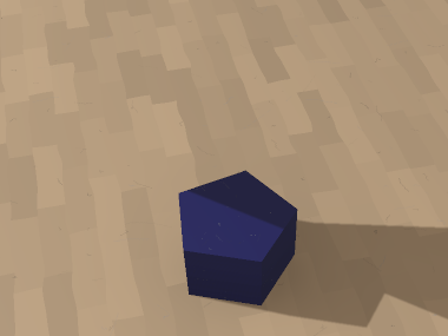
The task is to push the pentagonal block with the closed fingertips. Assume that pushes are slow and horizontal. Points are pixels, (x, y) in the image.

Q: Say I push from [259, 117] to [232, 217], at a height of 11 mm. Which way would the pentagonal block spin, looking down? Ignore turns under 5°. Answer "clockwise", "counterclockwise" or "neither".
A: neither
